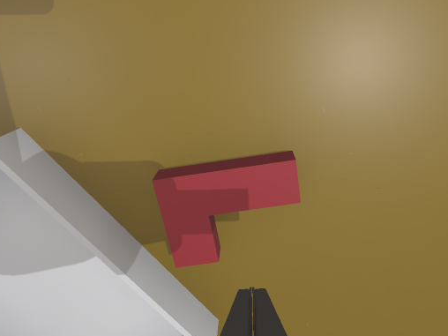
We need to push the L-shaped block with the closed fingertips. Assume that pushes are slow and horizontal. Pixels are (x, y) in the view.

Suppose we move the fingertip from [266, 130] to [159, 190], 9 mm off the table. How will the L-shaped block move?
It slides, and turns counterclockwise by about 10° (seen from above).

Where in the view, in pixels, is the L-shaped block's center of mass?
[218, 200]

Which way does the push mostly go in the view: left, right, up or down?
left
